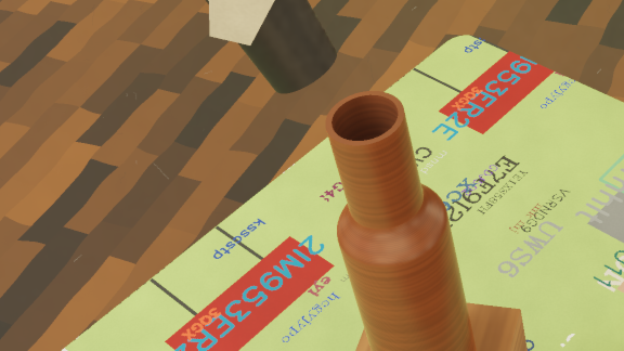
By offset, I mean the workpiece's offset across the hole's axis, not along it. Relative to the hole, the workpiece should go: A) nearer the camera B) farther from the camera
B
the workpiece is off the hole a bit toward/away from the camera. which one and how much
toward, 30.3 mm
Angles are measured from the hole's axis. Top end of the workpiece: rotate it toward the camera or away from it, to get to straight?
Toward
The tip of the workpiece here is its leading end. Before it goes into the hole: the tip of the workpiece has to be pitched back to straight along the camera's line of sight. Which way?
Away from the lens
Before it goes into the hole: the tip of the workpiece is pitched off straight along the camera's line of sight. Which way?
Toward the lens
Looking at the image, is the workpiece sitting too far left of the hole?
Yes
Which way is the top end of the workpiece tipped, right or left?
It's tipped left.
